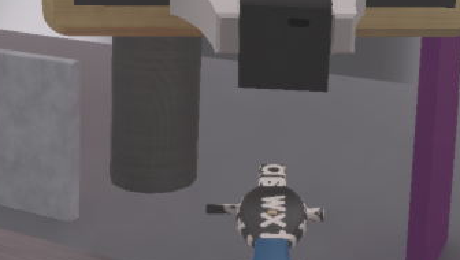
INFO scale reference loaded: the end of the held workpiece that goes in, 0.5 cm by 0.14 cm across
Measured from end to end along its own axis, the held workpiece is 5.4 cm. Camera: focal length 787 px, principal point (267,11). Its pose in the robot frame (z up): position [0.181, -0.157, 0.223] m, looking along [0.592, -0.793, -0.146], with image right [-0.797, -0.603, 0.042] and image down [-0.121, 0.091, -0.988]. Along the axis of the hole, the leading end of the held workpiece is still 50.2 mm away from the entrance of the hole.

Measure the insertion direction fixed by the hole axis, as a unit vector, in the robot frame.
[0.55, -0.82, 0.15]

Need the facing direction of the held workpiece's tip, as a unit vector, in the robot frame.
[0.59, -0.79, 0.16]

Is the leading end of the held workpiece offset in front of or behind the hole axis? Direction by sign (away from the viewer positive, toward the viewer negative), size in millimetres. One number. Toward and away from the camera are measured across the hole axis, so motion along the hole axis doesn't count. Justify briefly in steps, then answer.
Tip at (272,167), hole at (298,23)
Gap along the axis ≈ 50.2 mm
Pushed straight in, it lands at (283,72)
Its miss has a component of 50.5 px away from the viewer
Scale that way ≈ 3.77 px/mm
Offset = 50.5 / 3.77 = 13.4 mm
Final answer: 13.4

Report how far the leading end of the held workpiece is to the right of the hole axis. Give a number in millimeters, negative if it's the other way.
-2.7

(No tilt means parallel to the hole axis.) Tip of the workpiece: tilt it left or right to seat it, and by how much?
Right by 3°

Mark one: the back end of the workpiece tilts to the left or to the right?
right
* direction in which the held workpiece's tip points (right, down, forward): [0.01, -0.31, 0.95]
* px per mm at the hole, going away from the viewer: 3.8
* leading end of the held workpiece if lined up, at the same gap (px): (292,104)
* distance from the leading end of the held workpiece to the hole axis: 13.7 mm
